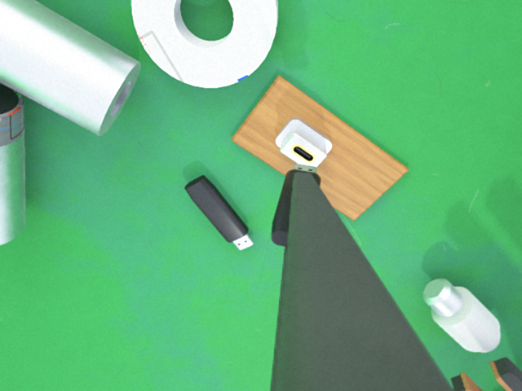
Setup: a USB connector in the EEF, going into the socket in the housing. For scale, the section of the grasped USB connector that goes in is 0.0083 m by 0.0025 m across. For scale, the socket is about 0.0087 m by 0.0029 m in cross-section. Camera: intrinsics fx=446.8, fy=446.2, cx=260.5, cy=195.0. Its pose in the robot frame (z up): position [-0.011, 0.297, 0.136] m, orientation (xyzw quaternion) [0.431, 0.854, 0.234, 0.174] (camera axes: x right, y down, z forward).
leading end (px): [305, 167]
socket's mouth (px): [303, 153]
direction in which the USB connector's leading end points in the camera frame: [0.20, -0.56, 0.80]
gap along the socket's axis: 8.8 mm
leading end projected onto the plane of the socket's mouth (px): [306, 155]
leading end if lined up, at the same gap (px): [302, 165]

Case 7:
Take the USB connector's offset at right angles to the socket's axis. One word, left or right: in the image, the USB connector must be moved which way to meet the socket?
left

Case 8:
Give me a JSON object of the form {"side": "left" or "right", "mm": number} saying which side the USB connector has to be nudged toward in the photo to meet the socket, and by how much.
{"side": "left", "mm": 1.0}

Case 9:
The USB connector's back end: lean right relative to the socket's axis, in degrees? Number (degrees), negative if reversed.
-6

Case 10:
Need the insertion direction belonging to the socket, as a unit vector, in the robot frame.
[0.00, 0.00, -1.00]

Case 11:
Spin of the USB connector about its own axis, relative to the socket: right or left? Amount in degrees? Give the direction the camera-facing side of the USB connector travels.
left, 30 deg

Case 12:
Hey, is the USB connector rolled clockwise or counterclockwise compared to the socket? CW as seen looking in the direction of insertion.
counterclockwise

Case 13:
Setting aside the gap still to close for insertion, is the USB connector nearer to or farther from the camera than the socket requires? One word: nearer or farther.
farther

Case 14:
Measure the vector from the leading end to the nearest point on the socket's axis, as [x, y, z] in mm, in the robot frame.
[0.0, -1.3, 0.0]

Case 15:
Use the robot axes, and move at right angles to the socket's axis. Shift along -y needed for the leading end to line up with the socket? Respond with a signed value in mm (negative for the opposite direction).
1.3

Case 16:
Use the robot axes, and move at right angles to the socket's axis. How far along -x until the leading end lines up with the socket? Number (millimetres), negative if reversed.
0.0

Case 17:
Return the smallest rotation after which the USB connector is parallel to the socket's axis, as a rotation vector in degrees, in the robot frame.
[-4, -5, 0]
